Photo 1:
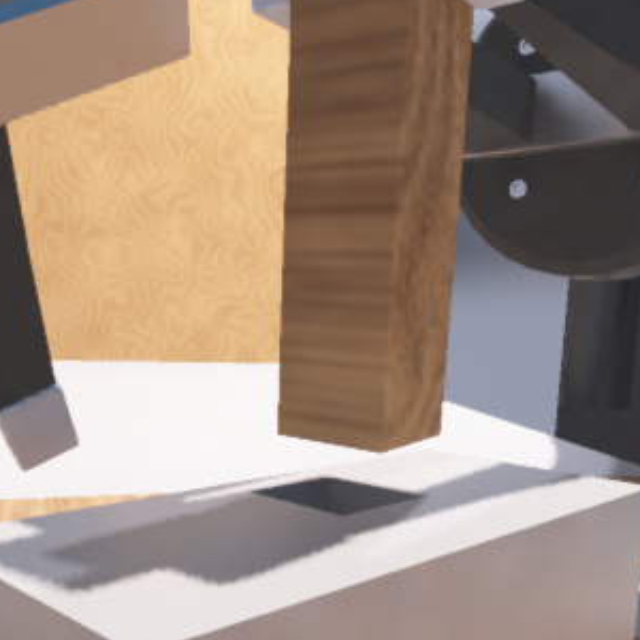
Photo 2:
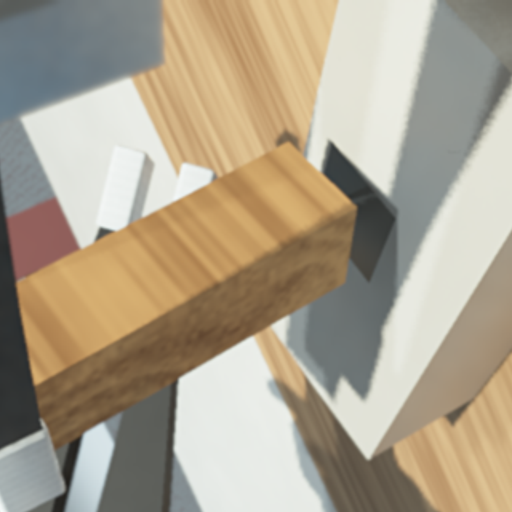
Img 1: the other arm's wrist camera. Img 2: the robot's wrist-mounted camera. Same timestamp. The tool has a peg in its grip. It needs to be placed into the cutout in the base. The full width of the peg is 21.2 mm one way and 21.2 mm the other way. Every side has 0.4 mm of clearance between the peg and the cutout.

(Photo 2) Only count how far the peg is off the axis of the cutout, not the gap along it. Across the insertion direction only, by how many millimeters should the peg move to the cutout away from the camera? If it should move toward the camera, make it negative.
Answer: +5.2 mm
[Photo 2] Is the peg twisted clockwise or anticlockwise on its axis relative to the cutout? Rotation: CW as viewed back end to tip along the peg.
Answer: Anticlockwise
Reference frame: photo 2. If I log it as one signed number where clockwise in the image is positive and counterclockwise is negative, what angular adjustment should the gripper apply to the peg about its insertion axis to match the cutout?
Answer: 8°
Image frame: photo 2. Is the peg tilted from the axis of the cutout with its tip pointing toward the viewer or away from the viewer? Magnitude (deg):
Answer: 1 deg toward
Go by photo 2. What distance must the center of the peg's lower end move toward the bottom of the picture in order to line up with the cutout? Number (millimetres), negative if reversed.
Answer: 3.0
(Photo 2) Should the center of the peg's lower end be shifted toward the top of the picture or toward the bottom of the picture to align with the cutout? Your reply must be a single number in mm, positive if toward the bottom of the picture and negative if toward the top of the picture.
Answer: 3.0
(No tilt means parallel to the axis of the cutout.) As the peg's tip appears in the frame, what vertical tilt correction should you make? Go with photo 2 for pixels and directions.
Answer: Tip tilted down
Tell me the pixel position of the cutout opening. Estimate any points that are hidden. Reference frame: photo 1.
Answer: (335, 494)
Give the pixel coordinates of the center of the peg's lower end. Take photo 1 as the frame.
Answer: (359, 435)
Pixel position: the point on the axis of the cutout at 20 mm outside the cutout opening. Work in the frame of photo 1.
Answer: (340, 381)
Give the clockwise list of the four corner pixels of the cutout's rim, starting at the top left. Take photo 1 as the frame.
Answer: (248, 491), (330, 476), (423, 496), (342, 516)
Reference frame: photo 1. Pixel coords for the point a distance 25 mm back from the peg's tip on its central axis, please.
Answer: (367, 293)
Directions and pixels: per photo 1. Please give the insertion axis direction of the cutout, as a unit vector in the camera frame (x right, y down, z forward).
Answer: [-0.02, 0.98, 0.18]
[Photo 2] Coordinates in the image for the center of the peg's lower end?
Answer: (317, 214)
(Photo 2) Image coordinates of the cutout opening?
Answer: (351, 215)
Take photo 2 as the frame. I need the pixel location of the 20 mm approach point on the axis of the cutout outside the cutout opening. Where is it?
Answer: (272, 253)
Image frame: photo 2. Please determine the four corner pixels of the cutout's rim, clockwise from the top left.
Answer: (332, 140), (396, 218), (369, 283), (313, 212)
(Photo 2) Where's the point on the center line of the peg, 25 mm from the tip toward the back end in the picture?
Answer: (214, 270)
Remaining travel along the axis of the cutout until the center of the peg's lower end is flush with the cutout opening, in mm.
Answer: 10.0 mm
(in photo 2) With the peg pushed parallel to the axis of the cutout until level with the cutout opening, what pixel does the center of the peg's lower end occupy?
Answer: (357, 195)
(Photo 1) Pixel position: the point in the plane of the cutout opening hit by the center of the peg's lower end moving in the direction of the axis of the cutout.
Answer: (357, 489)
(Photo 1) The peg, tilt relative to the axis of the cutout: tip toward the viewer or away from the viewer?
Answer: Away
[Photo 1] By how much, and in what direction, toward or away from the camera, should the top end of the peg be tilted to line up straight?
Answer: 3° away from the camera
